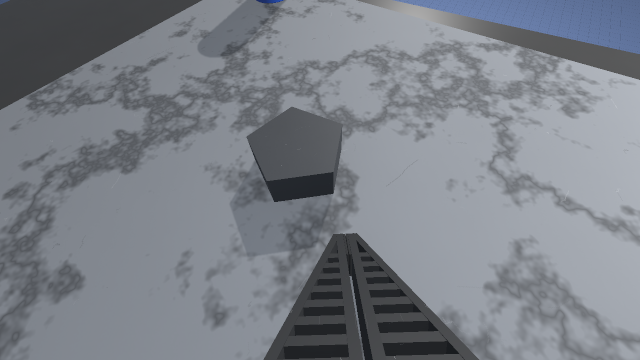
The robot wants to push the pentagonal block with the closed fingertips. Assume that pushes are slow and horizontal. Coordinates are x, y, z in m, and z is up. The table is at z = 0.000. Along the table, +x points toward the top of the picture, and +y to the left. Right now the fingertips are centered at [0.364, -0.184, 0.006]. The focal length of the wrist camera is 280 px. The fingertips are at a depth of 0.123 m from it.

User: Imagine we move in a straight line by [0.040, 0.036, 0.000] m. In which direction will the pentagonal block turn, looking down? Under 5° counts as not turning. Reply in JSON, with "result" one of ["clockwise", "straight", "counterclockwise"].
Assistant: {"result": "clockwise"}

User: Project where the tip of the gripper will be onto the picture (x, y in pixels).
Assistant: [272, 171]

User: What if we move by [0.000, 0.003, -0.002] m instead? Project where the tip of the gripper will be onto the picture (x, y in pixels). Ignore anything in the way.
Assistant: [339, 245]

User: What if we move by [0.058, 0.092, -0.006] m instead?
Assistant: [182, 154]
